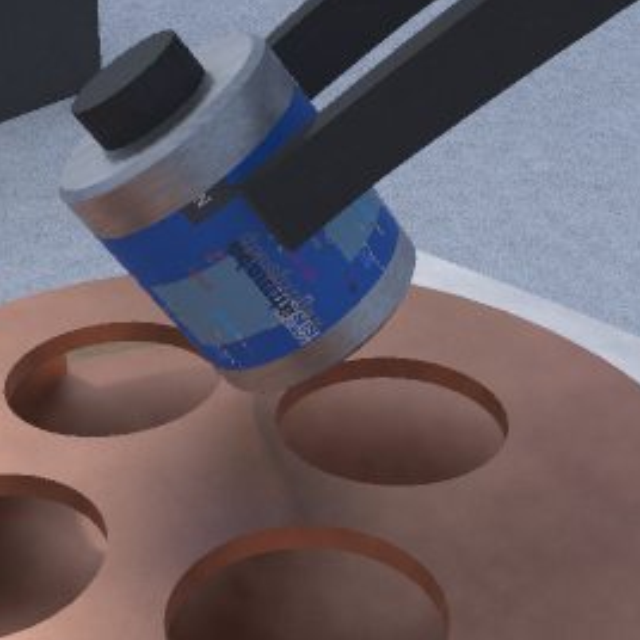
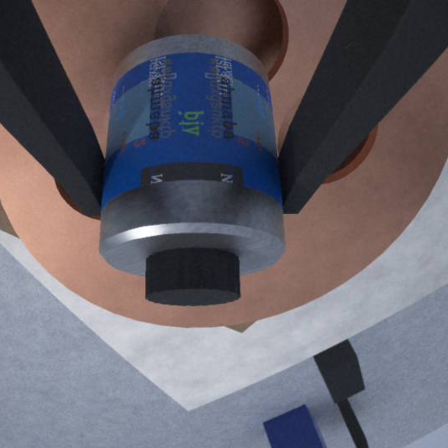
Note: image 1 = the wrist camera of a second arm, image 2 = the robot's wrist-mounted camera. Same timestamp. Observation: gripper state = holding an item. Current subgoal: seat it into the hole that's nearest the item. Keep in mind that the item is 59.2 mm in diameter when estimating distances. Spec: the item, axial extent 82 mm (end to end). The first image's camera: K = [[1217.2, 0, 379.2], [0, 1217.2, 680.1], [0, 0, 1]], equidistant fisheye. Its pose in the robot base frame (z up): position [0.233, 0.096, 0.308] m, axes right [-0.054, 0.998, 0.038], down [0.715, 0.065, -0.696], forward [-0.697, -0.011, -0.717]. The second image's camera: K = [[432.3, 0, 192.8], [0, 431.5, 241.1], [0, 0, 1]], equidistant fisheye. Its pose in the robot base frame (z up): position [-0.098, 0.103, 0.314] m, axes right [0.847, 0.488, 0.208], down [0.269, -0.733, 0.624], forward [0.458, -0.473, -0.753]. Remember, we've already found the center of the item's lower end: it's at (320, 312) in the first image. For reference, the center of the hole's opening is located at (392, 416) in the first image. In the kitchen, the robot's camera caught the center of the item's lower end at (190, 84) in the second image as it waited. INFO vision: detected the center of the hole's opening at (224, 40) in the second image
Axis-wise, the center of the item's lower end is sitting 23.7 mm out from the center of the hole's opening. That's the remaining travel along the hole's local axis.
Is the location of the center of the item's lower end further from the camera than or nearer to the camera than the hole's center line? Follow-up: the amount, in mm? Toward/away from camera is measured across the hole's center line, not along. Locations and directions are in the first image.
further, 12.2 mm

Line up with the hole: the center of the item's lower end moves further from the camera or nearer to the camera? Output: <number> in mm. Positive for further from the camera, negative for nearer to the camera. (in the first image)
-12.2

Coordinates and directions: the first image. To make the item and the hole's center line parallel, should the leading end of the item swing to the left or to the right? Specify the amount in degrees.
left, 34°

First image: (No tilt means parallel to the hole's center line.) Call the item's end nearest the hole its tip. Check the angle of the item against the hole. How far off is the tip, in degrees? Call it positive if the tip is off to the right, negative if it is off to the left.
+34°

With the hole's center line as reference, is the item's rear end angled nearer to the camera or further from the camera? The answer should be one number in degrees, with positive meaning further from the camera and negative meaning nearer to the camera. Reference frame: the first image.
-7

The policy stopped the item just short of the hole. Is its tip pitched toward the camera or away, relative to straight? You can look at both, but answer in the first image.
Its tip is pitched away from the camera.
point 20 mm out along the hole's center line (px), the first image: (395, 350)
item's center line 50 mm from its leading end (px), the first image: (204, 169)
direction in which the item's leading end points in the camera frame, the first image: [0.52, 0.52, 0.67]
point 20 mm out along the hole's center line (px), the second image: (238, 51)
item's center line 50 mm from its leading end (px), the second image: (191, 203)
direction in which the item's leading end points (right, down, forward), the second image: [-0.01, -0.95, 0.31]
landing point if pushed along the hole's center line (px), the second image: (179, 67)
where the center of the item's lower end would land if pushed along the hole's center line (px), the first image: (319, 389)
